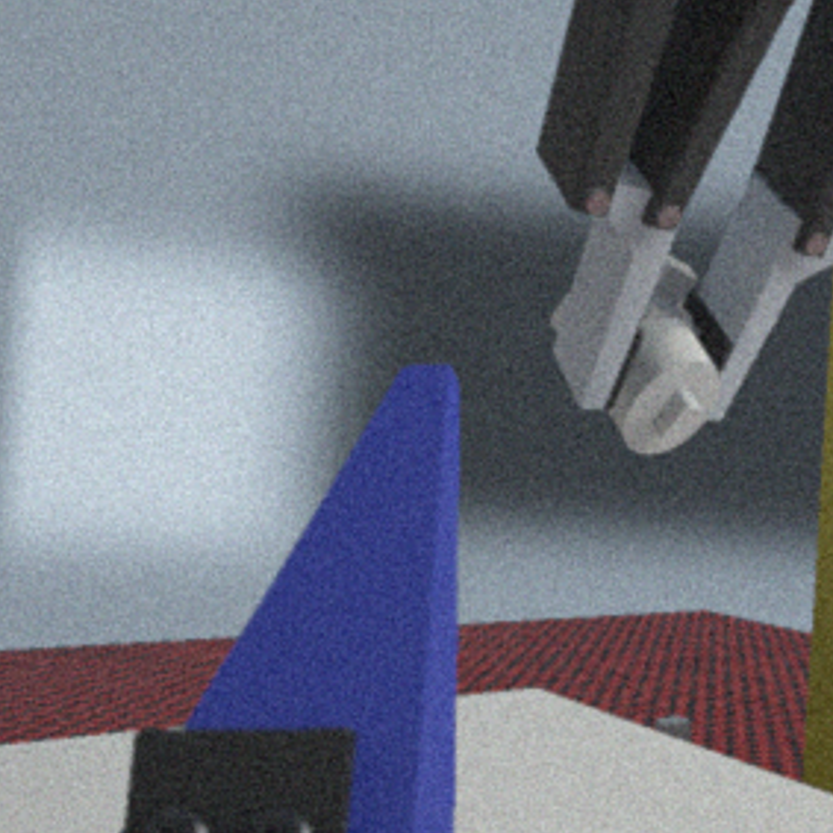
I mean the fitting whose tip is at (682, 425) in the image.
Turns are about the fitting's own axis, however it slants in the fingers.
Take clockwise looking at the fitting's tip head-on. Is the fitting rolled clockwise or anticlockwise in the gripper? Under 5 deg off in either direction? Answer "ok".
clockwise
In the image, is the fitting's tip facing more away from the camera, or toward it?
toward
